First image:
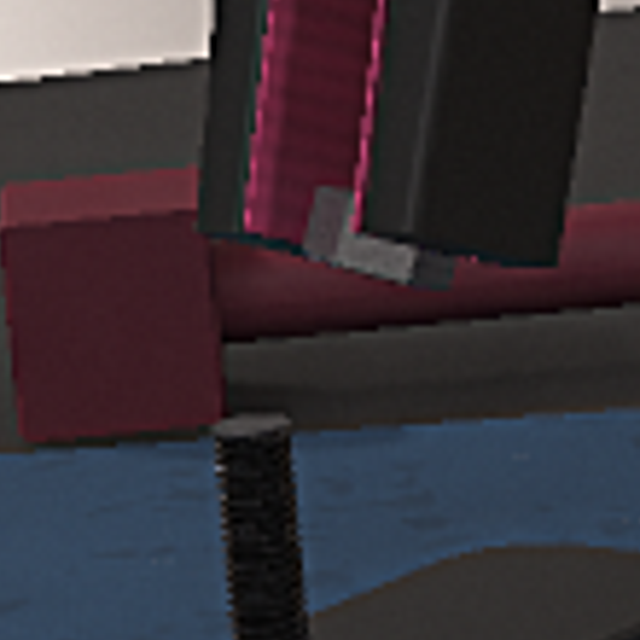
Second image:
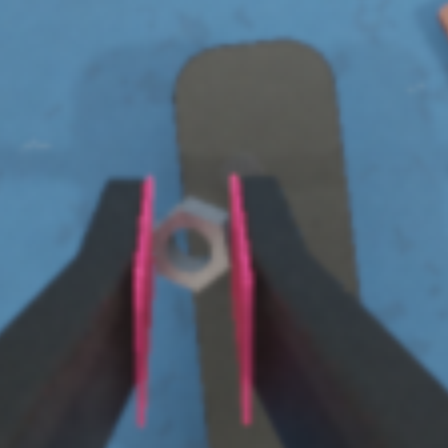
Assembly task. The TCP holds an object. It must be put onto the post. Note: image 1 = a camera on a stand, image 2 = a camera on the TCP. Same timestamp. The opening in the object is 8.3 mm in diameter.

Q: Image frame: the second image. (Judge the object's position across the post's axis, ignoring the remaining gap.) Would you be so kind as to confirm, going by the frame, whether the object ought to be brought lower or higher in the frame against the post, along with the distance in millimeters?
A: Higher, 11 mm
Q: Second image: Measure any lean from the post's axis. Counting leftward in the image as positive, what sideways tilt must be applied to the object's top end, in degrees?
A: -9°
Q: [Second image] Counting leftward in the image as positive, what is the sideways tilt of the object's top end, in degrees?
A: 9°
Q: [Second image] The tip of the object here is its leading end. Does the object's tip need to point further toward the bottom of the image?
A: Yes
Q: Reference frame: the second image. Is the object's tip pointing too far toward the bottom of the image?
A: No
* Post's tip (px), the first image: [250, 424]
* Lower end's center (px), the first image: [374, 272]
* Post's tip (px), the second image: [242, 174]
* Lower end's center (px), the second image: [197, 236]
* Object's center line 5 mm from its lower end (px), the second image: [191, 246]
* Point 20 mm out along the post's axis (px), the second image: [239, 171]
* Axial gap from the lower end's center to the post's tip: 13 mm
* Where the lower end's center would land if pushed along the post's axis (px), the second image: [202, 233]
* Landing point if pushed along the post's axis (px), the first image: [386, 405]
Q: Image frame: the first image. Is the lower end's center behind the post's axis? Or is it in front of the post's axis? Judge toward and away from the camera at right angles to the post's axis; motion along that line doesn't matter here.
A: Behind
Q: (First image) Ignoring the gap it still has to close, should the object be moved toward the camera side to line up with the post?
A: Yes
